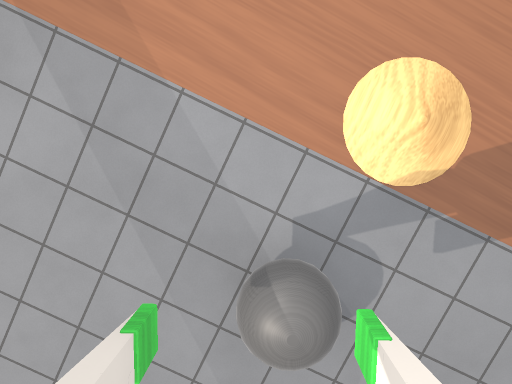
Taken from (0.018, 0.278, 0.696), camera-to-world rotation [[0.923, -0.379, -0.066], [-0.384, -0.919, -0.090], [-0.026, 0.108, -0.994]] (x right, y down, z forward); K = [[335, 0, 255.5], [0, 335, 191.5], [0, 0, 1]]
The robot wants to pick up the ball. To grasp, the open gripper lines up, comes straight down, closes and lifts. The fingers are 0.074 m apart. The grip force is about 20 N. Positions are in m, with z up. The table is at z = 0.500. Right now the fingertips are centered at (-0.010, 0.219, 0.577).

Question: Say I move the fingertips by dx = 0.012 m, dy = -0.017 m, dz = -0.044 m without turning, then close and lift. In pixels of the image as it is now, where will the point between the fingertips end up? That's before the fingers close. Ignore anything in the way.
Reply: (292, 305)

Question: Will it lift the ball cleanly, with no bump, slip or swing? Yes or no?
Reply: Yes

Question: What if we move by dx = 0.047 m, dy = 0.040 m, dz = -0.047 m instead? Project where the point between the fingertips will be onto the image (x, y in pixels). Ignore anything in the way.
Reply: (314, 176)

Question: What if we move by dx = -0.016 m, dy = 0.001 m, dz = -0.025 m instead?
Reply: (223, 311)

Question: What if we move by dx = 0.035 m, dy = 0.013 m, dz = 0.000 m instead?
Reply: (329, 263)

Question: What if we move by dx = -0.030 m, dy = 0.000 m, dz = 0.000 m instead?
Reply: (183, 357)
